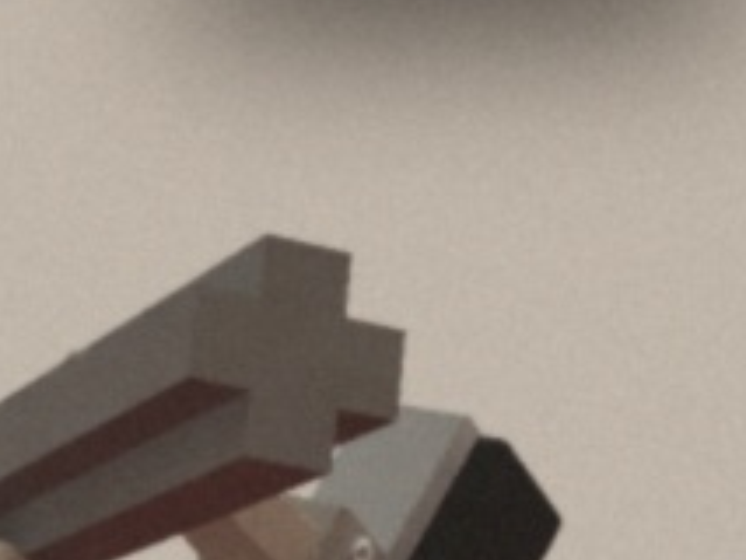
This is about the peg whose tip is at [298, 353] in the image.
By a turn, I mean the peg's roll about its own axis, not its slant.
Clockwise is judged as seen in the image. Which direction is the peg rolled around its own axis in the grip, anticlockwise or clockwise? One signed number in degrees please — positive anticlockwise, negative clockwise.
25
